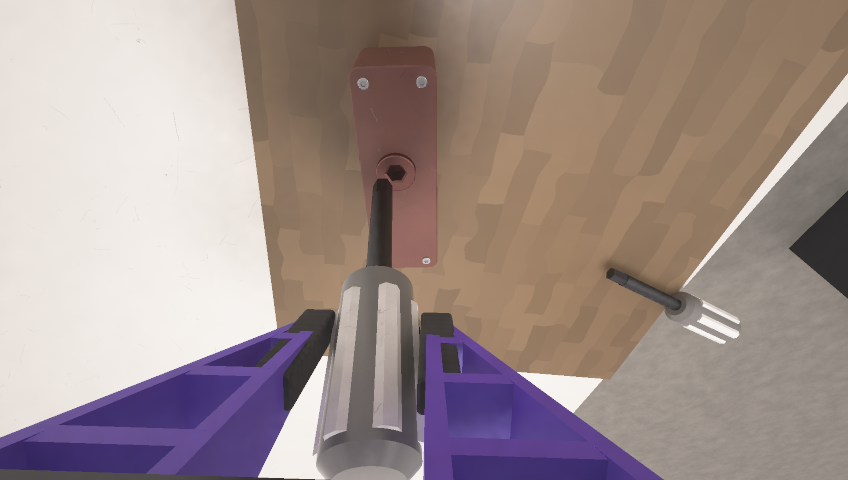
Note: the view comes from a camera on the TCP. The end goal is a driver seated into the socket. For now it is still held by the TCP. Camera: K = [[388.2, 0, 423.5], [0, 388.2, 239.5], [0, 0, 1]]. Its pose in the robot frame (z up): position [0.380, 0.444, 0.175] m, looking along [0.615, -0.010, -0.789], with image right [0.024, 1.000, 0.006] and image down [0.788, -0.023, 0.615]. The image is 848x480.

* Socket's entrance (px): [395, 174]
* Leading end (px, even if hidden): [382, 185]
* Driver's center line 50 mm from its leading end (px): [378, 271]
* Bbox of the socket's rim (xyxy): [386, 166, 404, 181]
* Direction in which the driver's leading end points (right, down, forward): [-0.06, -0.61, 0.79]
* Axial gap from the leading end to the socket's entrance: 9 mm
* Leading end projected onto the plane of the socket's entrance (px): [384, 174]
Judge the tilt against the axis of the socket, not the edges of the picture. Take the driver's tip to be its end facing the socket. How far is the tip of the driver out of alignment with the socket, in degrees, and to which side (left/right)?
3 degrees, left
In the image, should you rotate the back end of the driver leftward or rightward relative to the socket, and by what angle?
Leftward, 3°
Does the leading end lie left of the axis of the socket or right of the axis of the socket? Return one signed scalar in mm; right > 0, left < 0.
-5
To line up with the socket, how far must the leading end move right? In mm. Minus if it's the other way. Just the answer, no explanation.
+5
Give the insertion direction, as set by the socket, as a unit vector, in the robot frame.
[0.00, 0.00, -1.00]
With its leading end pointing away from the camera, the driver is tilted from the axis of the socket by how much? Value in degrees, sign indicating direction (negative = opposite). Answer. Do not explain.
+1
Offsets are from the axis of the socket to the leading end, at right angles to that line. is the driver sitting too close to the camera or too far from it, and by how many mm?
too far from the camera, 1 mm
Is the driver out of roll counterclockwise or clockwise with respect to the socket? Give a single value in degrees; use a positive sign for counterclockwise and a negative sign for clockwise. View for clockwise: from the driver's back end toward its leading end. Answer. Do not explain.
-2
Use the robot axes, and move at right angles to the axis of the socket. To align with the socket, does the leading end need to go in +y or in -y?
+y
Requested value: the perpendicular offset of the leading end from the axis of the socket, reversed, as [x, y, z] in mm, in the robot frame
[-0.2, 4.7, 0.0]
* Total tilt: 3°
